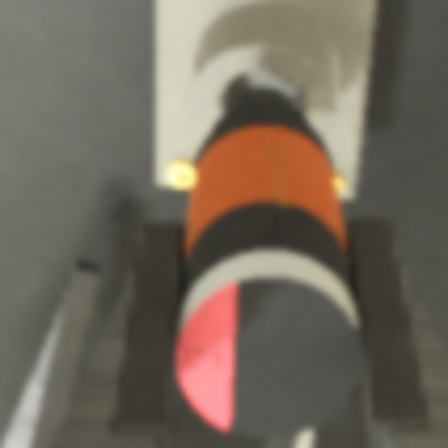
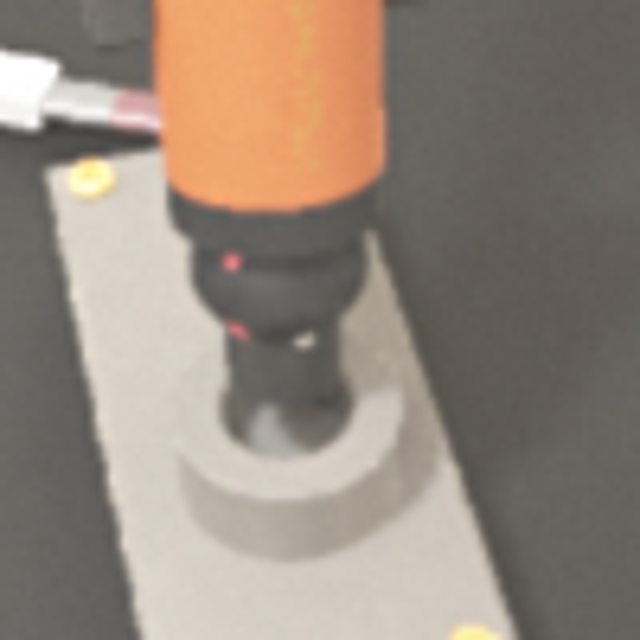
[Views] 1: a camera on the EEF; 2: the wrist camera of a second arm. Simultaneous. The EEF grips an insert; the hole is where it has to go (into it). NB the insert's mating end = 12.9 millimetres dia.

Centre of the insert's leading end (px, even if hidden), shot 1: (261, 119)
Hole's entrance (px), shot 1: (262, 104)
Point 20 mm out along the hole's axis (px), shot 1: (255, 188)
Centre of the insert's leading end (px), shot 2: (284, 377)
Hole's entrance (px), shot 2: (287, 404)
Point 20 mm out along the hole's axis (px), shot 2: (280, 280)
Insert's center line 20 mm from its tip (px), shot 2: (276, 214)
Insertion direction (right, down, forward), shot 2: [0.02, 0.63, 0.78]
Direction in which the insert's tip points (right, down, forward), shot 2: [0.03, 0.84, 0.55]
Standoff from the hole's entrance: 4.1 mm
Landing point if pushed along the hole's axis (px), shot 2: (286, 401)
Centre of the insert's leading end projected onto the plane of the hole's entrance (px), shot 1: (262, 102)
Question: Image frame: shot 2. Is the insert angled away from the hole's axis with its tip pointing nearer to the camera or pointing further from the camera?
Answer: Nearer
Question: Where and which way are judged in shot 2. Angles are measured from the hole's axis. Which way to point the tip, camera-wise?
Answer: Away from the camera.
